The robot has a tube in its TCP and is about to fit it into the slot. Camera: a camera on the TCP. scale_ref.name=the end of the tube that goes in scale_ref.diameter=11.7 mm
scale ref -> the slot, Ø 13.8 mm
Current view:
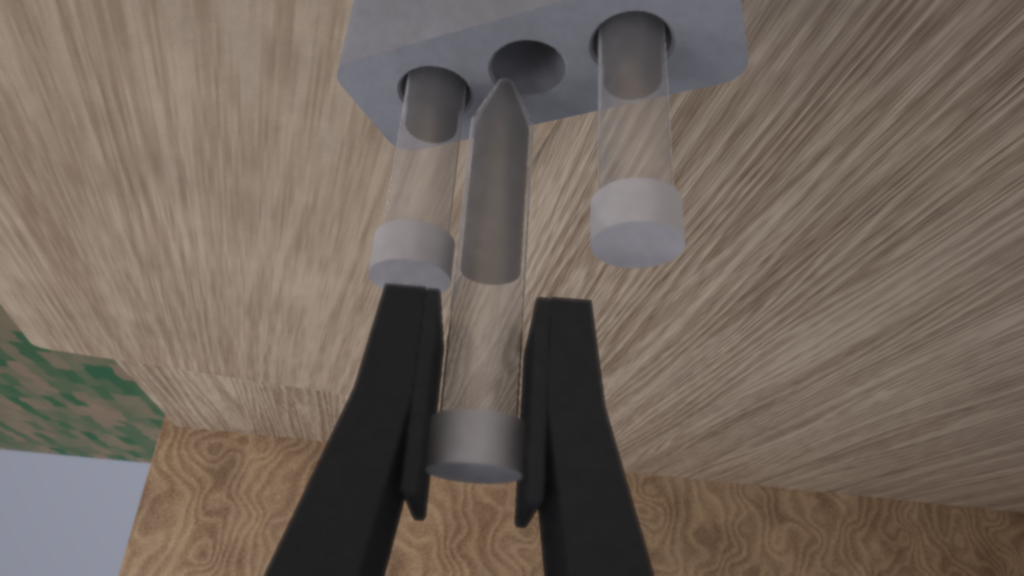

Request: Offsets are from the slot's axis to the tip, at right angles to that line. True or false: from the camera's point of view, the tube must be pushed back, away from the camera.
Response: False

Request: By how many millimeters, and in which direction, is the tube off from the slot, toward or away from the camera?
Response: 3.5 mm away from the camera

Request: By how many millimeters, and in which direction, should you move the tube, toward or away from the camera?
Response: 3.5 mm toward the camera

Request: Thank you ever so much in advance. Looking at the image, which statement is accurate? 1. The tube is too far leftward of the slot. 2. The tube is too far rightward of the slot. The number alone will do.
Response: 1

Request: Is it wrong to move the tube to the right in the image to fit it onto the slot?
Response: No
